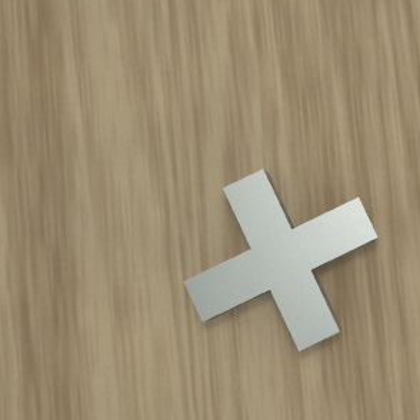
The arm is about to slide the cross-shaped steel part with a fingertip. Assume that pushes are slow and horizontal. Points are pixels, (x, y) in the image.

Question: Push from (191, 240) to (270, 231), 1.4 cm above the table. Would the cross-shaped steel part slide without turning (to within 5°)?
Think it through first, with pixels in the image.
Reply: In the image, it goes mostly right.
The center of mass is at (283, 259).
The push's line passes above the center of mass.
Pushing right, above the center of mass, turns it clockwise.
Answer: No.
